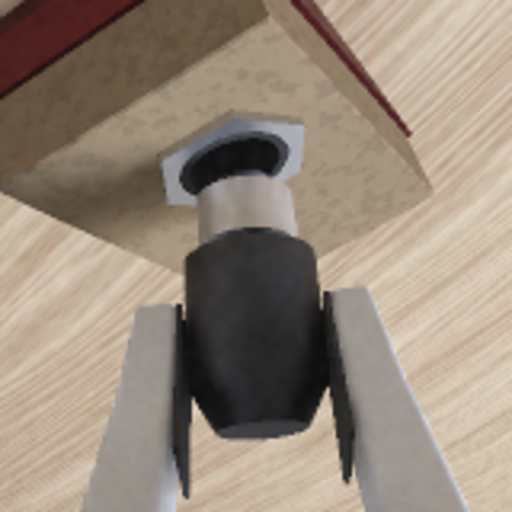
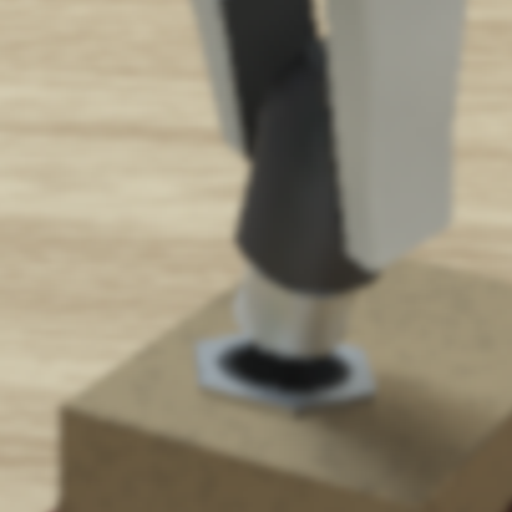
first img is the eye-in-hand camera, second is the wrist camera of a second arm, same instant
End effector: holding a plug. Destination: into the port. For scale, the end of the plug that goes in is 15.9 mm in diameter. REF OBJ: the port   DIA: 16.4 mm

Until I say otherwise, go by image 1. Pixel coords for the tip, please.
(243, 187)
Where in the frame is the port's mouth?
(234, 166)
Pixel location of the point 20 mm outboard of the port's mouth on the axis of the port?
(269, 267)
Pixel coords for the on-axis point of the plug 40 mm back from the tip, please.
(262, 420)
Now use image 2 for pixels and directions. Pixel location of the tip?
(286, 337)
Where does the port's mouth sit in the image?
(284, 366)
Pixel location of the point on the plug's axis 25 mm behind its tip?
(327, 178)
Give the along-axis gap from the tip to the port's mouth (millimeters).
4 mm
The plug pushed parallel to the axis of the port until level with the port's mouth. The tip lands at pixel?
(283, 365)
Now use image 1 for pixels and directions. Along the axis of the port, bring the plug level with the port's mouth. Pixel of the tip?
(236, 166)
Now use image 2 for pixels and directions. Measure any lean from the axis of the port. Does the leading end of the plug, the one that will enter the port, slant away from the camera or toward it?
away
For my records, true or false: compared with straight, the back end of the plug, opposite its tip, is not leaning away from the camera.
True
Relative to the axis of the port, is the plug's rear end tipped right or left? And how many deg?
right, 8 deg
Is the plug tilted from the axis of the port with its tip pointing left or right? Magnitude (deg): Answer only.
left, 8 deg
